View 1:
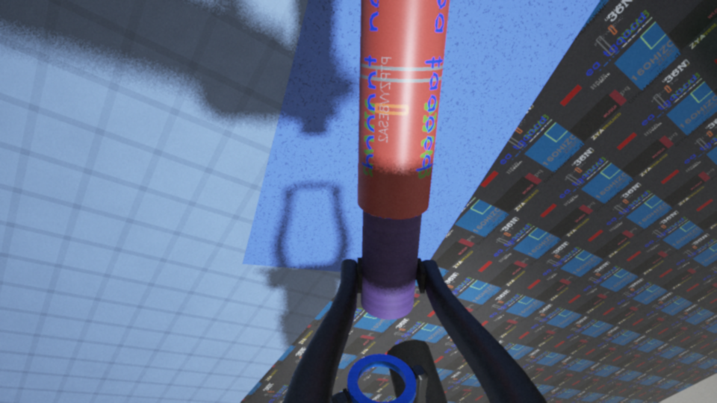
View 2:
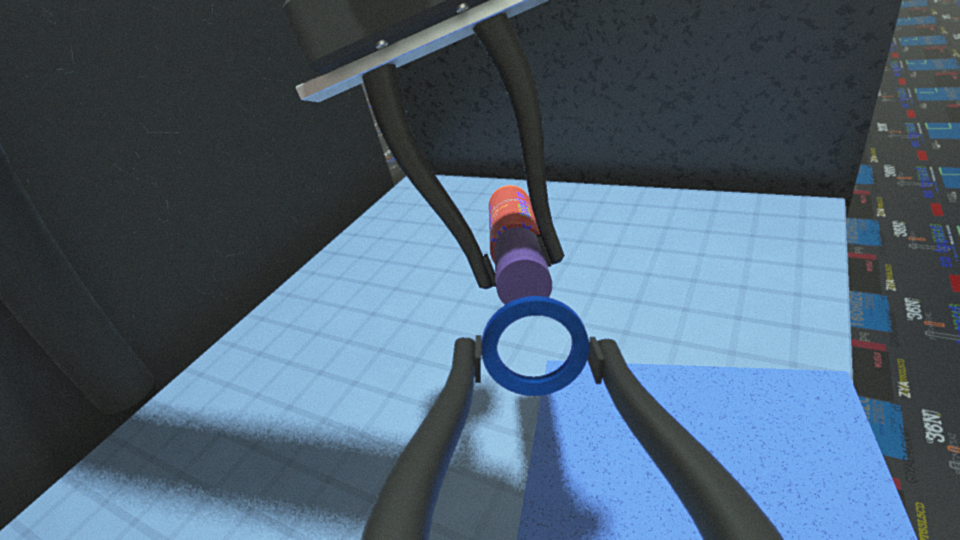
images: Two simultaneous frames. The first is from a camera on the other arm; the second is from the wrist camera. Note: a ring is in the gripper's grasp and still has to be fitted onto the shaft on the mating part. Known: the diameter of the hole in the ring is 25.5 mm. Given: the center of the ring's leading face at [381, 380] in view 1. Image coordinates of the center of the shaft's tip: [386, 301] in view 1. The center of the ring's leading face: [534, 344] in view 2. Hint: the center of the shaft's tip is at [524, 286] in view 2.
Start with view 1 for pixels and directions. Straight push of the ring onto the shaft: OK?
Yes. It's lined up and straight, so slide it straight on.
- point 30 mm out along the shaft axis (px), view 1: [384, 349]
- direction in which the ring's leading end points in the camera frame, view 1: [0.02, -0.91, -0.41]
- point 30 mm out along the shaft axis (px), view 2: [529, 316]
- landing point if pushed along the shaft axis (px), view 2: [523, 286]
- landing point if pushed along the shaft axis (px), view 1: [386, 301]
